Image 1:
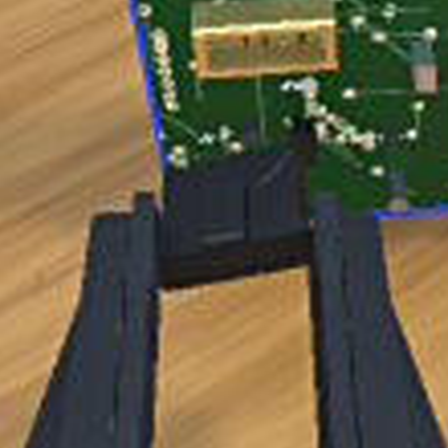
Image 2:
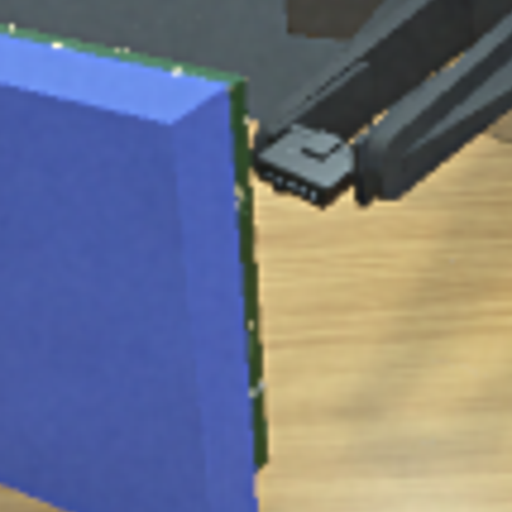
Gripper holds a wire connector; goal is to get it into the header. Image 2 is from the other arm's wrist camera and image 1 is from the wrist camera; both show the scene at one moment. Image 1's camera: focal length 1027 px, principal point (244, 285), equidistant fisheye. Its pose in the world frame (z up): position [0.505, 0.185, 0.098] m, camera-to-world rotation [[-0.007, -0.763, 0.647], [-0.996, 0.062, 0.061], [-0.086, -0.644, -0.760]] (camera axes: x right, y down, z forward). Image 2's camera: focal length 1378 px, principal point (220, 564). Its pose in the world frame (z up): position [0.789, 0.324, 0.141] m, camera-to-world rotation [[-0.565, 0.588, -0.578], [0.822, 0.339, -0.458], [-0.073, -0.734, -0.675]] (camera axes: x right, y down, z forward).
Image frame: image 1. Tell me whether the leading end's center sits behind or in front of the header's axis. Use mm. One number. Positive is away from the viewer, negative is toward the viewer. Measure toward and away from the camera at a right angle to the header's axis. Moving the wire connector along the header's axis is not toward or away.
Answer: -0.9

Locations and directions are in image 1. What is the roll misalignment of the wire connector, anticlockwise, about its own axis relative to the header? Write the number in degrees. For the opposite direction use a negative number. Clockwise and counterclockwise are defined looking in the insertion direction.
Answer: +10.9

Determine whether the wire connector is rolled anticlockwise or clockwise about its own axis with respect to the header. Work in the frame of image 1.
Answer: anticlockwise

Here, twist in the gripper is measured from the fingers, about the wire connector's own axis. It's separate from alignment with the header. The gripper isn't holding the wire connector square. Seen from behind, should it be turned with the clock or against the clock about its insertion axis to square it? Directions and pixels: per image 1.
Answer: It should be turned with the clock.

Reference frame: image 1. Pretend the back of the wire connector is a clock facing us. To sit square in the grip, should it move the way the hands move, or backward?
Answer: It should move the way the hands move, 16.2°.

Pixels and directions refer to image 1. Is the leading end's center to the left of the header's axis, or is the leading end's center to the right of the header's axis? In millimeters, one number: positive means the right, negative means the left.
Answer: -4.1

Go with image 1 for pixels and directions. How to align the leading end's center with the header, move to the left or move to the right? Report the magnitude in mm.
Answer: 4.1 mm right

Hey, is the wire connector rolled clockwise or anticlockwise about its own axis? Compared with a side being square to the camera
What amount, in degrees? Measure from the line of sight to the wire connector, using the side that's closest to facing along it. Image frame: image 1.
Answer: 16.2 deg anticlockwise
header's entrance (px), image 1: (265, 51)
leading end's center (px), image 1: (234, 169)
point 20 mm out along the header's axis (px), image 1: (269, 153)
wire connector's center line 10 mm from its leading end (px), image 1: (234, 233)
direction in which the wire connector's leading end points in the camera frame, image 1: [-0.01, -0.76, 0.65]
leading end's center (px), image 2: (290, 184)
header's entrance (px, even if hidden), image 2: (201, 241)
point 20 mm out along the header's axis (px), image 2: (262, 193)
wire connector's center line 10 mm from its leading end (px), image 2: (318, 161)
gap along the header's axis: 23.6 mm
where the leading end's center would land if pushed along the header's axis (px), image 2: (219, 240)
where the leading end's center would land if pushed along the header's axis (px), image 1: (234, 46)

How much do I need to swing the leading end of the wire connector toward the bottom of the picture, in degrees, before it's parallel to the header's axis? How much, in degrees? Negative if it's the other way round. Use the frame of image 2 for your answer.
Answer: 0.0
